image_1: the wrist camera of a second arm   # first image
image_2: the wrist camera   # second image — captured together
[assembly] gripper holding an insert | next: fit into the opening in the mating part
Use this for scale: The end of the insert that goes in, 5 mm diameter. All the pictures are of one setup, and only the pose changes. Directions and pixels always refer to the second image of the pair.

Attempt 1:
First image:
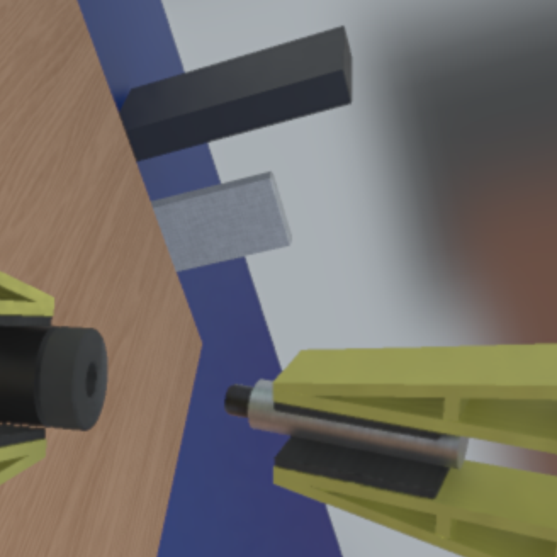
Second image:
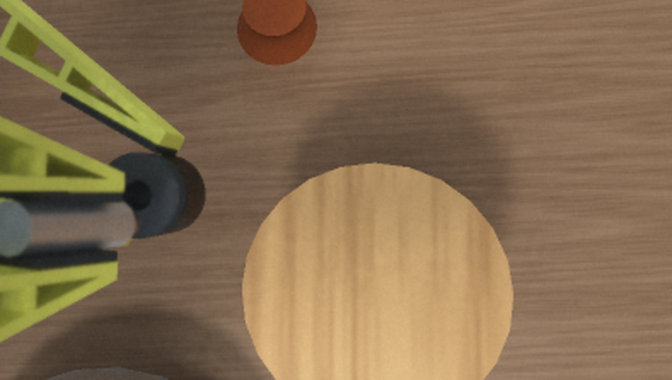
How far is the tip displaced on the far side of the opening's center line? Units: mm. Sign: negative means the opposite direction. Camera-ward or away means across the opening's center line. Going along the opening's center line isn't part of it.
-4
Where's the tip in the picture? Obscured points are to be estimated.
(127, 222)
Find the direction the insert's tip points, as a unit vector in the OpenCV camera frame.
[0.44, 0.01, 0.90]

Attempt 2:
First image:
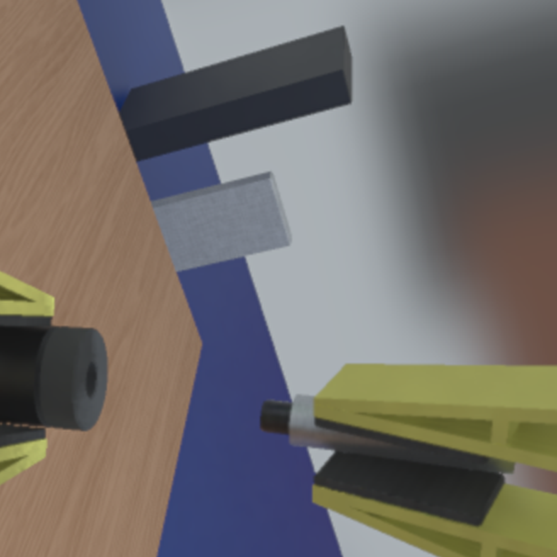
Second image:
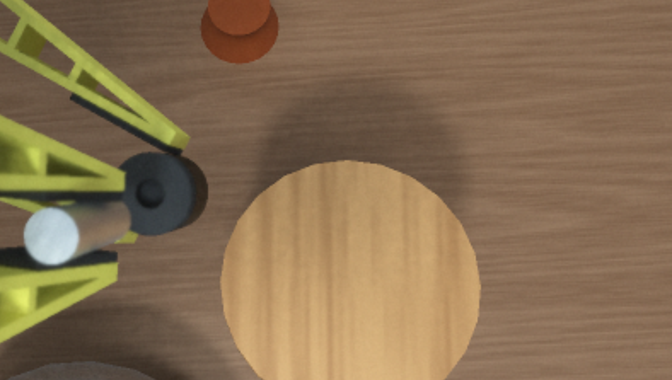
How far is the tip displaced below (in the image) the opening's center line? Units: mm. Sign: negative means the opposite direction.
3
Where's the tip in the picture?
(115, 217)
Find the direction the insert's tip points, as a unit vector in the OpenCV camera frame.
[0.21, -0.04, 0.98]
